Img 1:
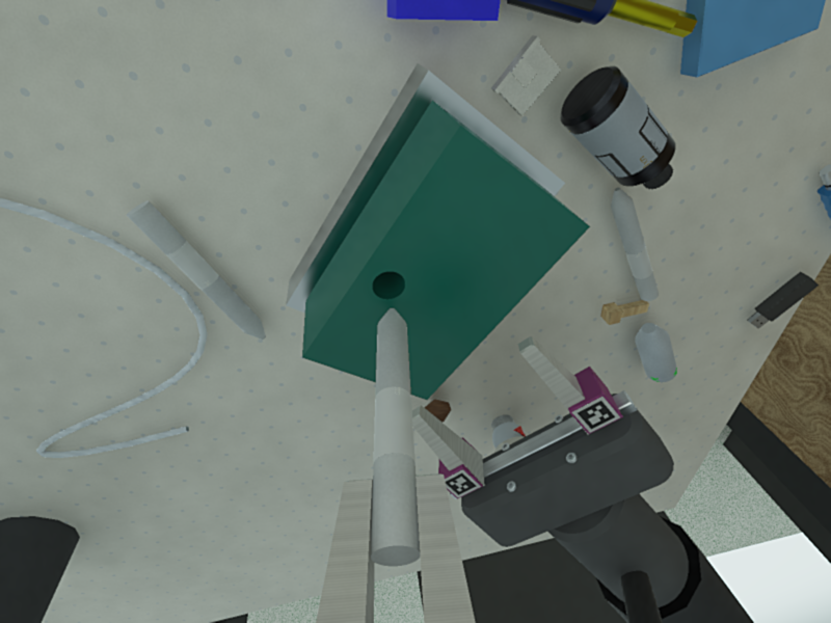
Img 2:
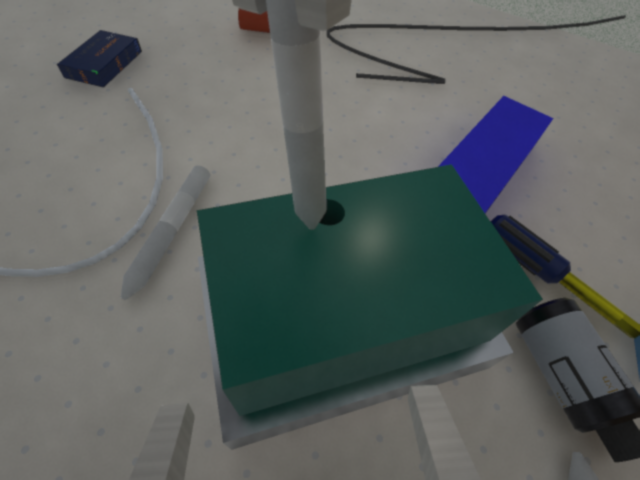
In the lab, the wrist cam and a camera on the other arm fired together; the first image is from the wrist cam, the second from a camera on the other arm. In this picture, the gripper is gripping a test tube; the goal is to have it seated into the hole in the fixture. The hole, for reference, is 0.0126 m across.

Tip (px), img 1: (392, 310)
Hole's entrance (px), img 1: (388, 285)
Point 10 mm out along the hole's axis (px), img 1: (392, 301)
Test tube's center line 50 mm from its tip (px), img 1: (393, 416)
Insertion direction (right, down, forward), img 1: [-0.18, -0.60, 0.78]
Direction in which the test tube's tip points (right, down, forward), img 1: [-0.06, -0.61, 0.79]
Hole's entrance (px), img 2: (328, 212)
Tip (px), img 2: (312, 226)
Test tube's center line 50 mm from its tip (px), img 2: (300, 98)
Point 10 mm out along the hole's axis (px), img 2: (330, 194)
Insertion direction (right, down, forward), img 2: [-0.06, 0.56, 0.82]
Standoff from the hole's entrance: 2.0 mm
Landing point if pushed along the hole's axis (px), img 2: (311, 230)
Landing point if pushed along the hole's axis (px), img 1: (391, 307)
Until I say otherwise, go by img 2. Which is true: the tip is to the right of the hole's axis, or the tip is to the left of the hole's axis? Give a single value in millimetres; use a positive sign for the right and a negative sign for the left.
-5.4
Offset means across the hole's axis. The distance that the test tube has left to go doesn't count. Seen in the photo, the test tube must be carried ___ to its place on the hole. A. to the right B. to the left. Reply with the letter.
A
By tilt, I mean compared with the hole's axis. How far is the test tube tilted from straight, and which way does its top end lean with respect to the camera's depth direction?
3 degrees, top end away from the camera
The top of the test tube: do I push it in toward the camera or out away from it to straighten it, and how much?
In toward the camera, 3 degrees
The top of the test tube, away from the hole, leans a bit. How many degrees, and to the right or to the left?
6° to the left
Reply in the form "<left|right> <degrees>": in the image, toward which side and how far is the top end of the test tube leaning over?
left 6
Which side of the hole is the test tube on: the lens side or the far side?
the lens side
